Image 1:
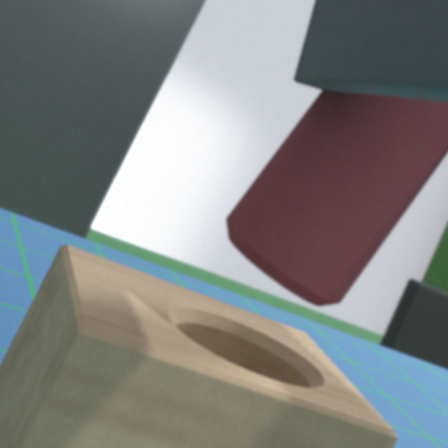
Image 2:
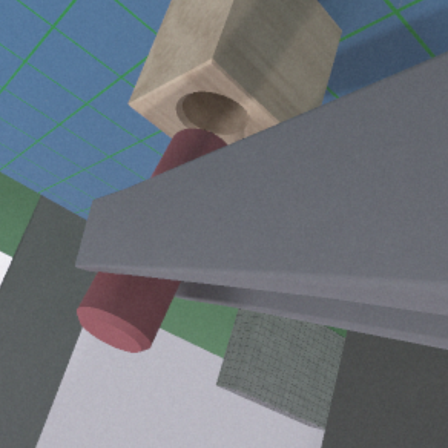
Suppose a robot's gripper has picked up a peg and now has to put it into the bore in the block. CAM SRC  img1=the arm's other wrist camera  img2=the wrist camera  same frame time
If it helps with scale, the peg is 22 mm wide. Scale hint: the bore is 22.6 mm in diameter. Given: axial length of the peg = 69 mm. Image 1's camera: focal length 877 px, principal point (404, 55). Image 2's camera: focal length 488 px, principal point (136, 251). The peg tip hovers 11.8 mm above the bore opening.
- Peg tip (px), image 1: (275, 270)
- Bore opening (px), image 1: (247, 345)
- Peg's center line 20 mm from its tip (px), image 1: (353, 164)
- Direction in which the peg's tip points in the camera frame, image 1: [-0.59, 0.80, -0.13]
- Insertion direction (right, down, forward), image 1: [-0.42, 0.90, -0.14]
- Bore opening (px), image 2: (213, 118)
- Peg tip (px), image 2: (204, 149)
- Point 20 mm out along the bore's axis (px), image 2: (195, 169)
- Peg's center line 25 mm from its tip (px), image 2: (174, 208)
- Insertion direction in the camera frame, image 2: [0.33, -0.90, 0.29]
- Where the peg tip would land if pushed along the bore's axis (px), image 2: (214, 120)
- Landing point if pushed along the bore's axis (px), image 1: (241, 343)

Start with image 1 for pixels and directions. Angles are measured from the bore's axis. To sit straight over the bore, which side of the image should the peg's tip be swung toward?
Right

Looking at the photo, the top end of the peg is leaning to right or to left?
right

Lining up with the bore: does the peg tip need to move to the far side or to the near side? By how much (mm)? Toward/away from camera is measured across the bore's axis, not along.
0.2 mm to the far side

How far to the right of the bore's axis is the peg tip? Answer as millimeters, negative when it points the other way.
-1.0

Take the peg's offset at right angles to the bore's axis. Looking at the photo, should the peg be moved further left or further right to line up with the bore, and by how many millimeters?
Further right, 1.0 mm

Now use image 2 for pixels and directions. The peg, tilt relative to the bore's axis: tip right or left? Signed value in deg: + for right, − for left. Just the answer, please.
5.9
